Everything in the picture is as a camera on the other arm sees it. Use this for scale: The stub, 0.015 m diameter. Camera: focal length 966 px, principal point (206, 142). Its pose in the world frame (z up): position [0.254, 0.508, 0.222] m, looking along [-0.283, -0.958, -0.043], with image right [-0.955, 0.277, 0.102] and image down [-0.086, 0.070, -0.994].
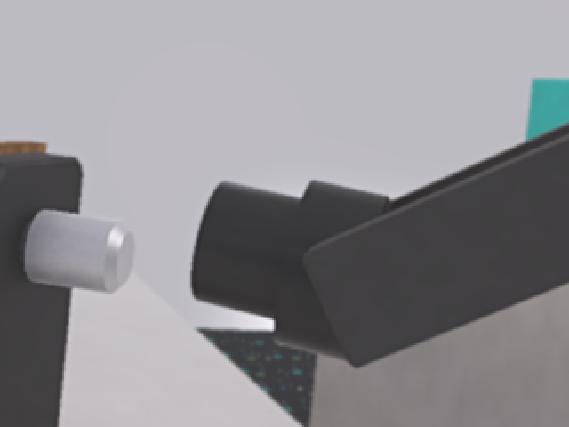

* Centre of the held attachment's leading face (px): (210, 240)
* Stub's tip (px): (126, 258)
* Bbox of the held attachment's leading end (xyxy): [189, 180, 229, 300]
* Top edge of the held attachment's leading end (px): (224, 180)
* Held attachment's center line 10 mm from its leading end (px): (258, 251)
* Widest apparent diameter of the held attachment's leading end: 123 px
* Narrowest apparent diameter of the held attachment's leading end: 29 px
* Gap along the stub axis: 16.8 mm
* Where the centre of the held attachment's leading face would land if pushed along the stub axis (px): (130, 229)
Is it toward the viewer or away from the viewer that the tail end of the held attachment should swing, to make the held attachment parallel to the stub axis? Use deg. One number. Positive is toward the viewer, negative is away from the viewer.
-0.9
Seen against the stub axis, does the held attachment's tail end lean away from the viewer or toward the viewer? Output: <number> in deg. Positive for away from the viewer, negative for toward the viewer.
-0.9
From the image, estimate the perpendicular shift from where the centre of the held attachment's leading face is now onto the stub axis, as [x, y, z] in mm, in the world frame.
[0.5, 0.9, -5.8]
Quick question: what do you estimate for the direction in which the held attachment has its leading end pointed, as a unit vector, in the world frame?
[0.85, -0.52, 0.09]
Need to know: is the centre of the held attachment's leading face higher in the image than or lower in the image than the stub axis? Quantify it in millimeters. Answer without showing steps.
5.9 mm higher
